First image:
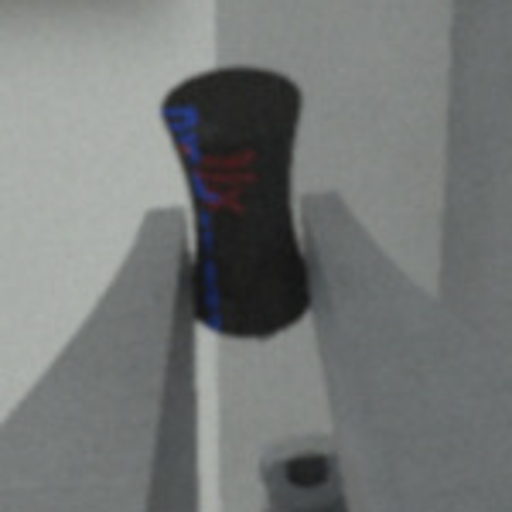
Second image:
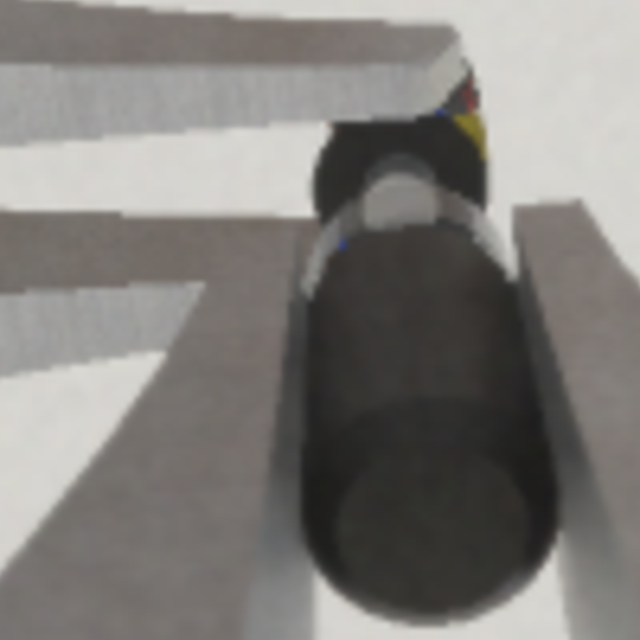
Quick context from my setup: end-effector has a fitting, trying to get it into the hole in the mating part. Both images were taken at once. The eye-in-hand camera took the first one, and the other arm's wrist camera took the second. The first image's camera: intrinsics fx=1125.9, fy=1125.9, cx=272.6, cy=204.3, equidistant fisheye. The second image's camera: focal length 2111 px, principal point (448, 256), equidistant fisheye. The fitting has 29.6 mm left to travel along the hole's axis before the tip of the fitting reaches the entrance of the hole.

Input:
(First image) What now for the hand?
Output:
Shift the fitting 0.0053 m right and 0.0008 m away from the camera. Then slide it straight in.
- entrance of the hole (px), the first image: (308, 469)
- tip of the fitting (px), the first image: (254, 326)
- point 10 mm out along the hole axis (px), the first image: (305, 423)
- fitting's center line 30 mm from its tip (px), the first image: (232, 114)
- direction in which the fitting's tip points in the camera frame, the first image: [0.07, 0.79, 0.60]
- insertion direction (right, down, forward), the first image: [0.06, 0.78, 0.63]
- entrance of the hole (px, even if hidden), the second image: (410, 280)
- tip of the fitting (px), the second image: (400, 209)
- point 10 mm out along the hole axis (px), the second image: (405, 229)
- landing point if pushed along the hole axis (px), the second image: (412, 355)
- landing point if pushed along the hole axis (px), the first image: (270, 476)
